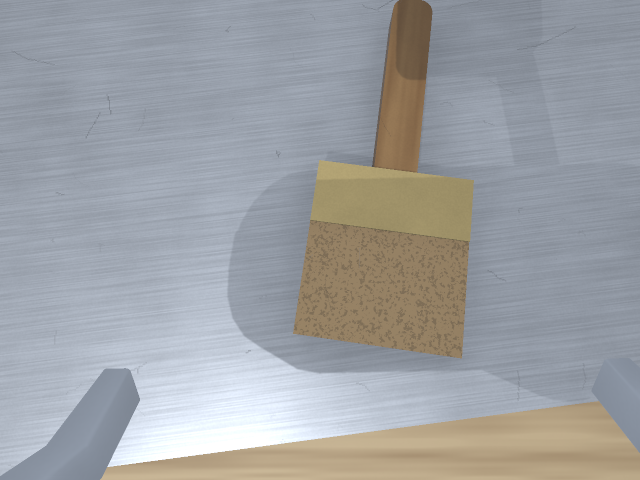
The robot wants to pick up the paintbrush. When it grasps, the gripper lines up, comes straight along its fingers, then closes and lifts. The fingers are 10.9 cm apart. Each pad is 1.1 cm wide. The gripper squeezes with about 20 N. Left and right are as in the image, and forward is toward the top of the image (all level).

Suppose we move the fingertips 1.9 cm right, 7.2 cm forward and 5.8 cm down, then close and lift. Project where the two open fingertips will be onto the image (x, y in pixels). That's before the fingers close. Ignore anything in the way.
(261, 183) and (521, 178)

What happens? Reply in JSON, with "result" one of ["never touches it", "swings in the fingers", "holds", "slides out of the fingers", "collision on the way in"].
{"result": "holds"}

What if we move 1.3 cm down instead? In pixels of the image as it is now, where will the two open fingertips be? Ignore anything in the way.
(159, 377) and (563, 369)

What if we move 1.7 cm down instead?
(164, 376) and (555, 368)
